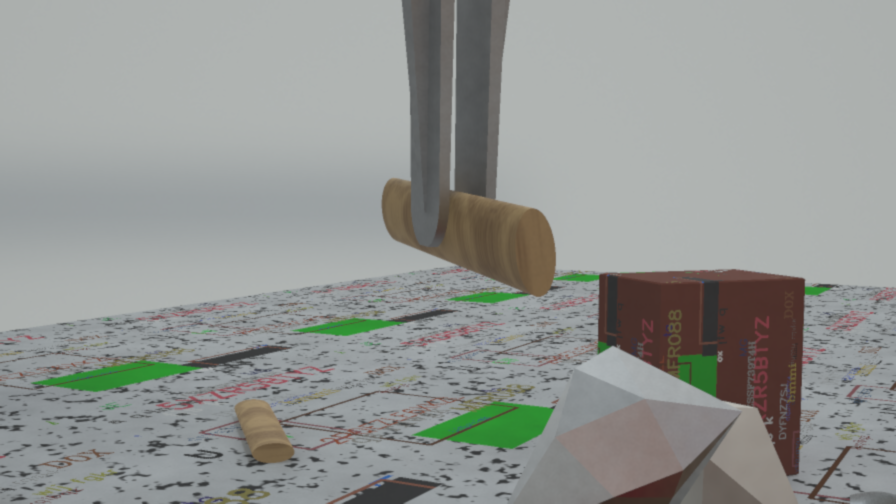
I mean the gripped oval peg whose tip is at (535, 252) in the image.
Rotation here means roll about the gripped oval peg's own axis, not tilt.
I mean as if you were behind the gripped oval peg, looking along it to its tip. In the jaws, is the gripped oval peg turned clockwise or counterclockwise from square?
clockwise
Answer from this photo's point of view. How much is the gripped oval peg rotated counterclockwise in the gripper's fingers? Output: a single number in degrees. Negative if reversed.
9
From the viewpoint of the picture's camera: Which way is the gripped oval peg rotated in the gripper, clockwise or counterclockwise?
counterclockwise
